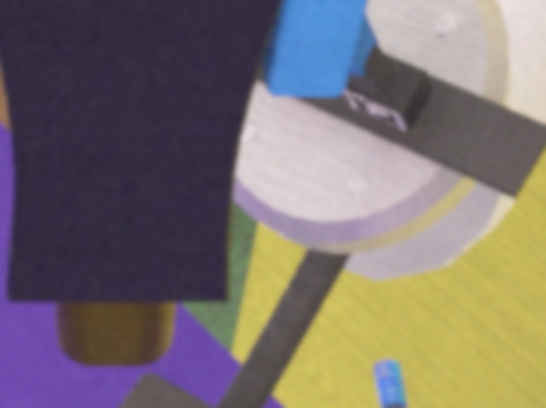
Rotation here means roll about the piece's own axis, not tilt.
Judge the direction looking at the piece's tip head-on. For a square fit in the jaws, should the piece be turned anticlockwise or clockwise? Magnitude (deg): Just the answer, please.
0°
